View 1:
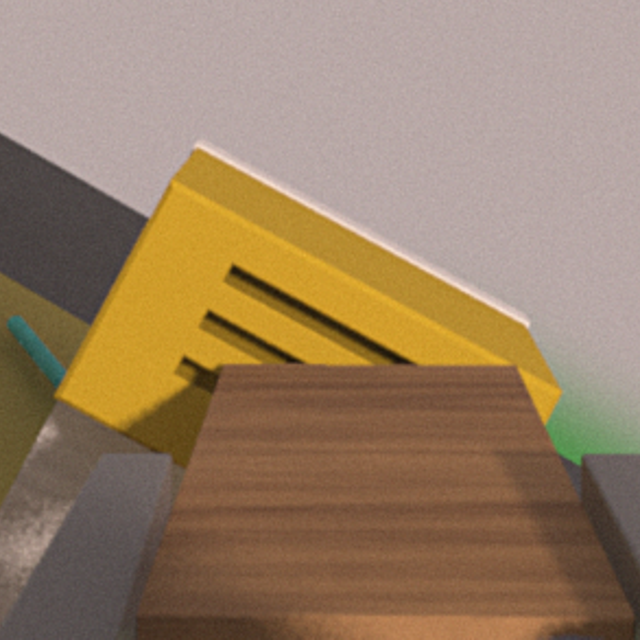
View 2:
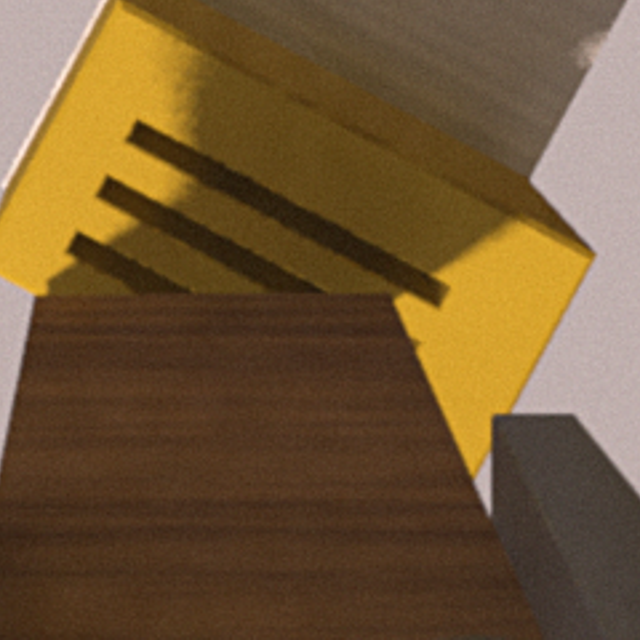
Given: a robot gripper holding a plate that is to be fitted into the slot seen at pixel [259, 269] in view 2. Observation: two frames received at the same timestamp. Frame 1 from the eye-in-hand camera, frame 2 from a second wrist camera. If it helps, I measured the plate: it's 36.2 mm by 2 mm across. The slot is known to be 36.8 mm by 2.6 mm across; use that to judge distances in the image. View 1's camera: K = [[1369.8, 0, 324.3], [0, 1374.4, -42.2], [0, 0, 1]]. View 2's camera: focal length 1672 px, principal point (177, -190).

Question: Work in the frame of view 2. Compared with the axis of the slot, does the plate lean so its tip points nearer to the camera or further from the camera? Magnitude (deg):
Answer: nearer, 1°
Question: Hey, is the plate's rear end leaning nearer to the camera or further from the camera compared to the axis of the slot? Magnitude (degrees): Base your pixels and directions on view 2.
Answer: further, 1°
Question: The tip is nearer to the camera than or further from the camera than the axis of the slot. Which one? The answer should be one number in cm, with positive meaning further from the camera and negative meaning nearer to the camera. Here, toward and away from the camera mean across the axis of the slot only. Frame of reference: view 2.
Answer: 0.20
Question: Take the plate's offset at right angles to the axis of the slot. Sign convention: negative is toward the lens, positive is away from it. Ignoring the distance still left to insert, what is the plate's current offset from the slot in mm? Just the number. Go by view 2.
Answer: 2.0
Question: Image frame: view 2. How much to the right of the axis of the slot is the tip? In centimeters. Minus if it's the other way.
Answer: -0.52
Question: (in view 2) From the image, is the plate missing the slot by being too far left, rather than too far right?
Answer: Yes
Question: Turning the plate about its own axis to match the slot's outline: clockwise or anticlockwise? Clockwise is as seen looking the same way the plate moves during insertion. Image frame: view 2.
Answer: clockwise
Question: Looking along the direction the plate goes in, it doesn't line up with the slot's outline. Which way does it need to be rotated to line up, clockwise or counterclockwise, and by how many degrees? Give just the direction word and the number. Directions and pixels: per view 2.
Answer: clockwise 28
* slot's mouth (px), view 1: (331, 389)
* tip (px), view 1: (370, 372)
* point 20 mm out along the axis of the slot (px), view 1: (330, 442)
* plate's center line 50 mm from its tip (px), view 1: (378, 522)
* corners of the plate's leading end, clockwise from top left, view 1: (224, 363), (516, 364), (516, 381), (224, 379)
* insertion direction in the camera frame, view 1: [0.01, 0.02, 1.00]
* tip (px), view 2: (212, 302)
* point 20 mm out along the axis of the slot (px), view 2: (271, 334)
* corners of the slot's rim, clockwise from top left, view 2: (107, 174), (422, 342), (410, 364), (95, 197)
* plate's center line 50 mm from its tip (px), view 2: (240, 534)
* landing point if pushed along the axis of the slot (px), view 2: (212, 296)
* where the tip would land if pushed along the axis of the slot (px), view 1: (369, 367)
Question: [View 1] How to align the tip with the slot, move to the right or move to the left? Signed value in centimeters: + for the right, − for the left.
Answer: -0.49
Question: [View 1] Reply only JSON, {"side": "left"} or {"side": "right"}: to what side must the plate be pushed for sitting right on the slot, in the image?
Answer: {"side": "left"}
